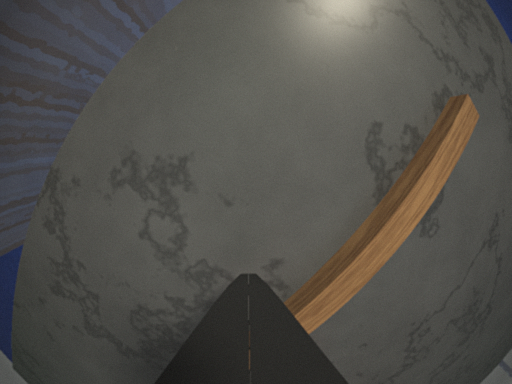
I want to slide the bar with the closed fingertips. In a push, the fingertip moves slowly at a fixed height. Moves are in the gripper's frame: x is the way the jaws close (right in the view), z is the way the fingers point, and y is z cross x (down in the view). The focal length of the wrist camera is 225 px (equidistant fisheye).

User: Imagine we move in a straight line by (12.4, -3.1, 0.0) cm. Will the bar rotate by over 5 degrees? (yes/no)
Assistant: no
